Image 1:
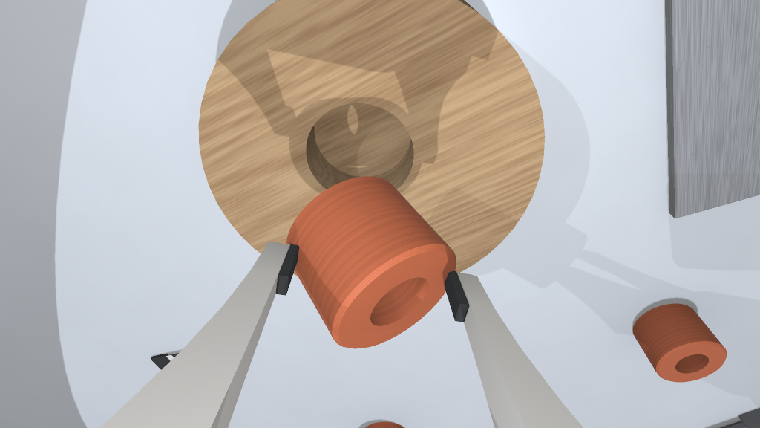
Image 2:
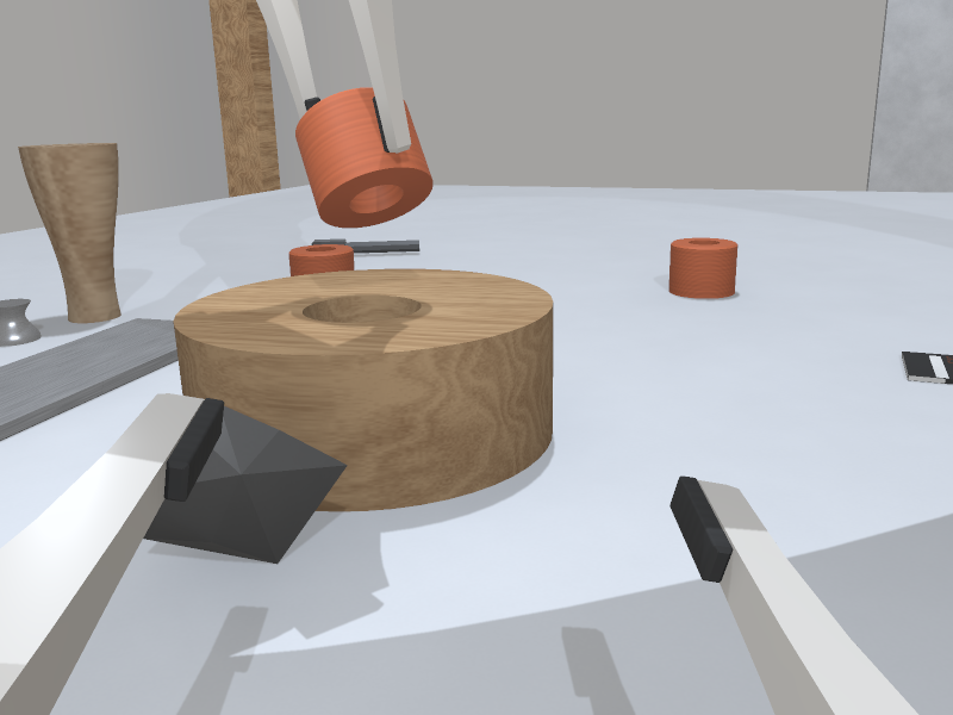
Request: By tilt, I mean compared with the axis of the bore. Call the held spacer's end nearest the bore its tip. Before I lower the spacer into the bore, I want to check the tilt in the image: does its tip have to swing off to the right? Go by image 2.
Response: No
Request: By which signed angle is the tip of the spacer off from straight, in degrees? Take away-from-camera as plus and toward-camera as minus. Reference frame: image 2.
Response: -32°
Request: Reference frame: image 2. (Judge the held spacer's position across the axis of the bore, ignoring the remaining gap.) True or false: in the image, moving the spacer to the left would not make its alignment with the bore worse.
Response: True
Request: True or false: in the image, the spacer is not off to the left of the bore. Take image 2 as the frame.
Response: True
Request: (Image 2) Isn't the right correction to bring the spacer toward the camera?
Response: Yes
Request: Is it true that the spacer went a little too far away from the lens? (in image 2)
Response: Yes
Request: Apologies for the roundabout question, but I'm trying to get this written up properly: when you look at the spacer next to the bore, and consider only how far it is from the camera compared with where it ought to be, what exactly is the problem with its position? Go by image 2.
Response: It's too far from the camera
